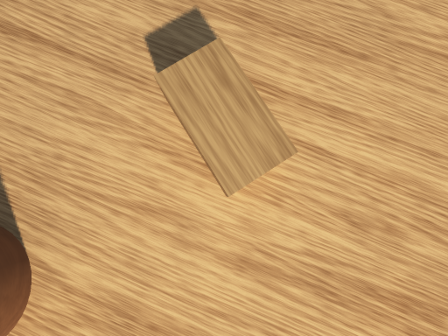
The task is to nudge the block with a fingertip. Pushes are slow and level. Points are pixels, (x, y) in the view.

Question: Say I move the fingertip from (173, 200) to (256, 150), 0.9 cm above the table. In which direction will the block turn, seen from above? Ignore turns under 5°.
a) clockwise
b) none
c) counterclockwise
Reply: c
